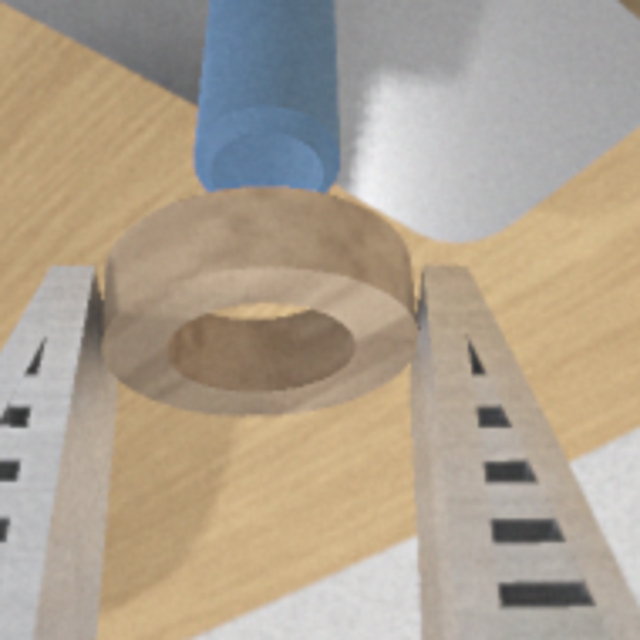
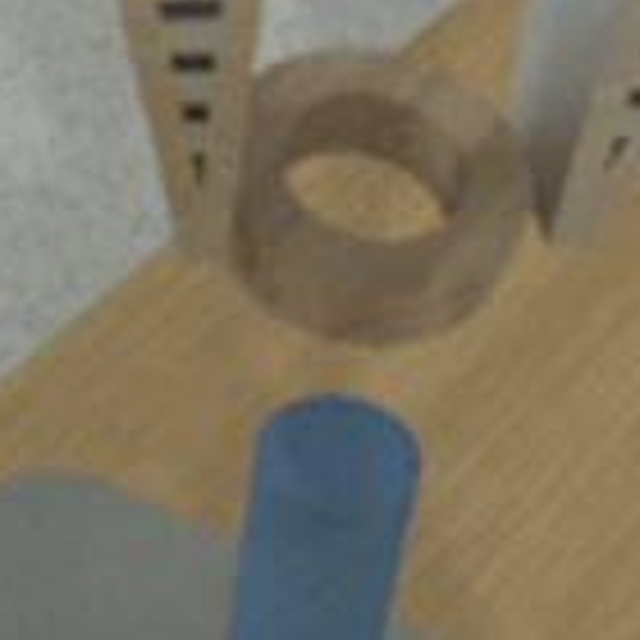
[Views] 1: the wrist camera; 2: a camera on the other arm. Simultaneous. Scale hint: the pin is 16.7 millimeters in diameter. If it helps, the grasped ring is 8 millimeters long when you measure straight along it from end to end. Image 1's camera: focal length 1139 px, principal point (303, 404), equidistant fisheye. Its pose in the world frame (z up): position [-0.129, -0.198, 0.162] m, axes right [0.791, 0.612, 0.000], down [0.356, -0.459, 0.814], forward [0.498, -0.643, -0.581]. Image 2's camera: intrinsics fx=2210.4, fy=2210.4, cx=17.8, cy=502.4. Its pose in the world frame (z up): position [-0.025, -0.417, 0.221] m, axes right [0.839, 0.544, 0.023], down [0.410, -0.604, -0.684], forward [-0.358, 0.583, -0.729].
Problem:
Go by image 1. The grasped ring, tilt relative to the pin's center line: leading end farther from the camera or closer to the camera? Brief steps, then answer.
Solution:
If it were straight, the grasped ring would be seen about 48° from end-on
It's seen about 59° from end-on
Its tail end leans 59 - 48 = 11° farther from the camera, so its leading end points closer to the camera
=> closer
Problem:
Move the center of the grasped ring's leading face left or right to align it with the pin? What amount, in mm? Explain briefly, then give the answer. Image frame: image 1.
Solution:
Leading end at (258, 274), pin at (266, 174)
Gap along the axis ≈ 21.4 mm
Pushed straight on, it lands at (263, 127)
Its miss has a component of 4.9 px left
Scale that way ≈ 9.16 px/mm
Offset = 4.9 / 9.16 = 0.5 mm
=> right, 0.5 mm
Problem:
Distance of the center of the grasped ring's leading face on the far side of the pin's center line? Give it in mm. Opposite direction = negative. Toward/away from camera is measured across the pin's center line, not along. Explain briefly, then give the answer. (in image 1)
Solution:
Image 1: leading end at (258, 274), pin at (266, 174)
Image 2: leading end at (354, 223), pin at (340, 438)
Let g be the gap along the axis, d the offset away from image 1's camera, and s the offset to the right in image 1
s ≈ -0.5 mm
In image 1 it looks 9.4 mm out along the axis: 0.68 g + 0.73 d = 9.4
In image 2 it looks 19.9 mm out along the axis: 0.72 g - 0.68 d + 0.18 s = 19.9
Solving: g = 21.2 mm, d = -6.9 mm
=> -6.9
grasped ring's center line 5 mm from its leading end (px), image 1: (259, 320)
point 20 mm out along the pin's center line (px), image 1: (262, 311)
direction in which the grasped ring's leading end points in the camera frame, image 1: [-0.05, -0.91, 0.42]
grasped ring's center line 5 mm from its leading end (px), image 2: (366, 188)
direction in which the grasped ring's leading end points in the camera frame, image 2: [-0.09, 0.54, 0.84]
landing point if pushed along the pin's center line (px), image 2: (326, 389)
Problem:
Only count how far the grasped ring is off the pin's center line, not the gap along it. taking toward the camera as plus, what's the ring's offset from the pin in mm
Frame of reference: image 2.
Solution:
-6.6 mm
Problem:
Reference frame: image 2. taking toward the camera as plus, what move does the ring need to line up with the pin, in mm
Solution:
+6.6 mm
